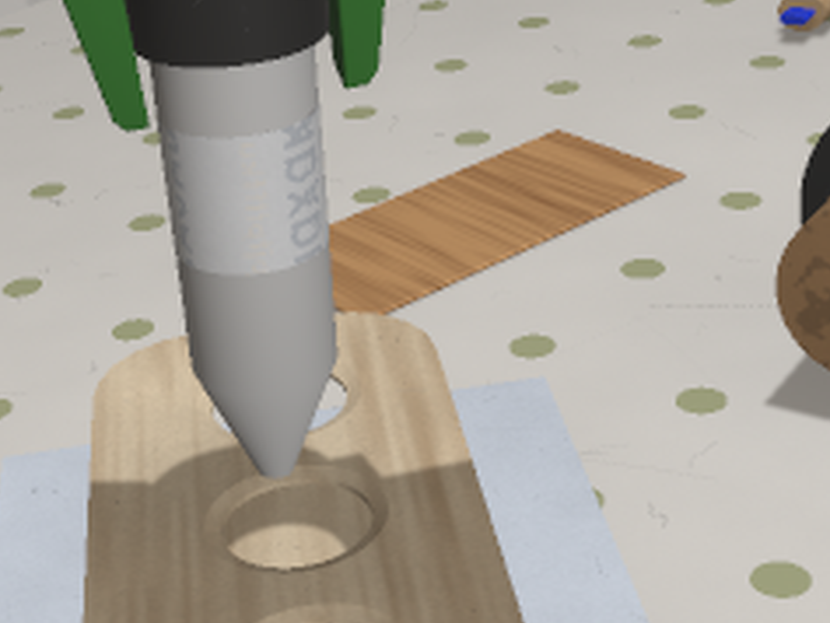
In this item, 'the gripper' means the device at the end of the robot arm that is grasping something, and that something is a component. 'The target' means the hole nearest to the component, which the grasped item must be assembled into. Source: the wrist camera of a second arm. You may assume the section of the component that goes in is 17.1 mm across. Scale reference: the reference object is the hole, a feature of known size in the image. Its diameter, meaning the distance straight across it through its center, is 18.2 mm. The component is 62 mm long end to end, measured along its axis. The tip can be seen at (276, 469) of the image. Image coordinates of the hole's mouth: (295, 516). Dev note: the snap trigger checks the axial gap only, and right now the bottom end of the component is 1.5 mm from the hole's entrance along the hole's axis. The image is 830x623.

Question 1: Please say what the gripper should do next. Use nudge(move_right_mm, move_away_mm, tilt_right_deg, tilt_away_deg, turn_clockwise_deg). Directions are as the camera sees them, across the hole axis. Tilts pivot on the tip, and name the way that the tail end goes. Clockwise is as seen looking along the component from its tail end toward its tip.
nudge(1.4, -8.6, -3, 0, 0)
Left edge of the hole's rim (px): (220, 528)
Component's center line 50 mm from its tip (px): (233, 62)
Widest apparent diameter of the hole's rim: 153 px
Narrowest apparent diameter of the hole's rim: 86 px
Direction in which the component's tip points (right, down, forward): [0.07, 0.80, 0.60]
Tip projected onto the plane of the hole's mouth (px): (277, 479)
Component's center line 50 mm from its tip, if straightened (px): (211, 65)
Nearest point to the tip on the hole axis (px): (294, 506)
